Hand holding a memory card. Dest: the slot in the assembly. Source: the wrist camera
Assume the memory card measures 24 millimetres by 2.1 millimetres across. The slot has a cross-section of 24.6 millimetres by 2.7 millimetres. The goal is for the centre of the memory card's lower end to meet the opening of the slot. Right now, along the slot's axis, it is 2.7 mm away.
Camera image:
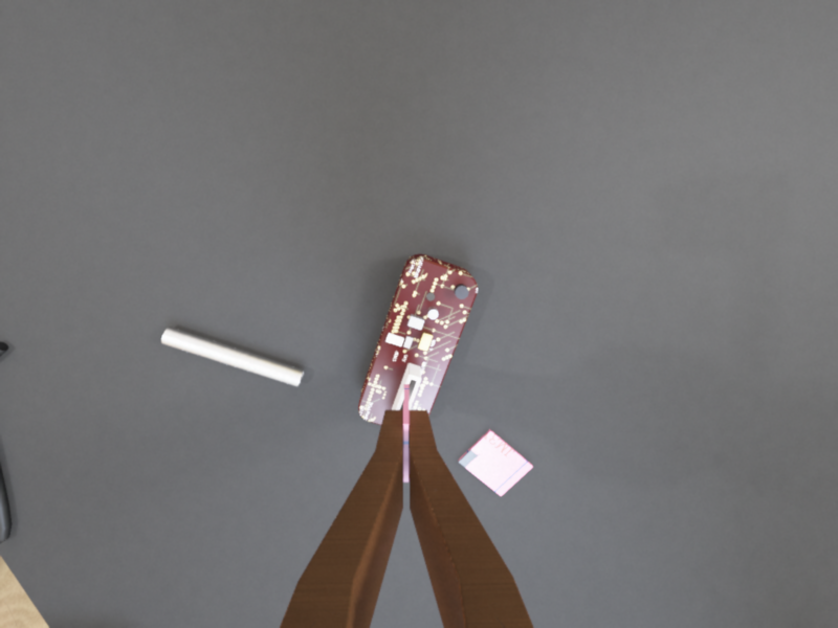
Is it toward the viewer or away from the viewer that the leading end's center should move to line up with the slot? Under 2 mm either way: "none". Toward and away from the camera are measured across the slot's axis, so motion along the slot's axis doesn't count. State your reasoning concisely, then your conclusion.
Leading end at [406, 409], slot at [404, 405]
Gap along the axis ≈ 2.7 mm
Pushed straight in, it lands at [406, 406]
Its miss has a component of 1.4 px away from the viewer
Scale that way ≈ 2.12 px/mm
Offset = 1.4 / 2.12 = 0.7 mm
=> none
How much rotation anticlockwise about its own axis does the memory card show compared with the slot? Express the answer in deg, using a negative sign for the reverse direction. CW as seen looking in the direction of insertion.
19
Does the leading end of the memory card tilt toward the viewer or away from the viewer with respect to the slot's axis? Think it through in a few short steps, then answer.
Leading end at [406, 409]
30 mm back along its center line: [406, 450]
If it were straight, that would be at [407, 448]
The difference has a component of 2.8 px away from the viewer
At about 2.46 px/mm, that's 2.8 / 2.46 = 1.1 mm
Its rear end leans asin(1.1 / 30) = 2° that way, so its leading end points toward the viewer
=> Toward
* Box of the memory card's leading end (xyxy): [404, 383, 409, 434]
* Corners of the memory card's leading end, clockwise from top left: [404, 383], [409, 383], [409, 434], [404, 434]
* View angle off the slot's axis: 27°
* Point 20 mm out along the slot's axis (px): [404, 428]
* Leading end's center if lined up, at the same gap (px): [404, 407]
